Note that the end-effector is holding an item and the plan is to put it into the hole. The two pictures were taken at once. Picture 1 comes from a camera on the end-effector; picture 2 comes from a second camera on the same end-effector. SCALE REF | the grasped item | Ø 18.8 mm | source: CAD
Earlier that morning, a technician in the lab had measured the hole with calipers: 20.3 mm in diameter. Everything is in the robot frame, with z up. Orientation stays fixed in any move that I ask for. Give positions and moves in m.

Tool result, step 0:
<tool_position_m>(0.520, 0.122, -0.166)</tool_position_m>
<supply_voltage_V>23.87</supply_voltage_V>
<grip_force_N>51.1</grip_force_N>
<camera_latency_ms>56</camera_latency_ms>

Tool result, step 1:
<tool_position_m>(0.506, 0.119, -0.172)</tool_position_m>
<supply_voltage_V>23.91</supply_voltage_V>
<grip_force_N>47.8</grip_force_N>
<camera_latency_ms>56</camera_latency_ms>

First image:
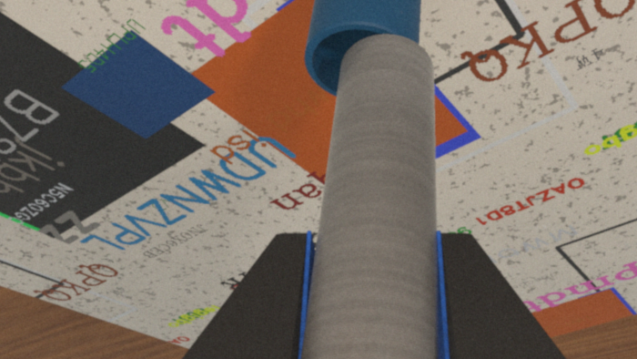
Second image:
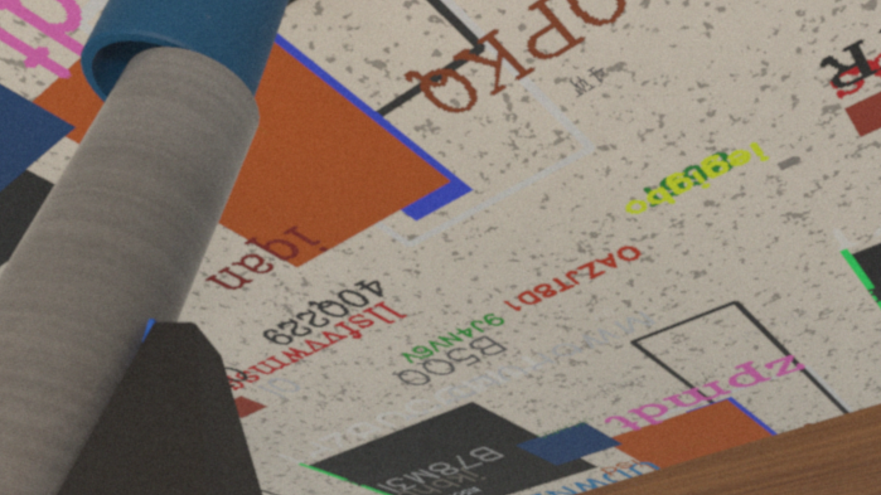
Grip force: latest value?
47.8 N
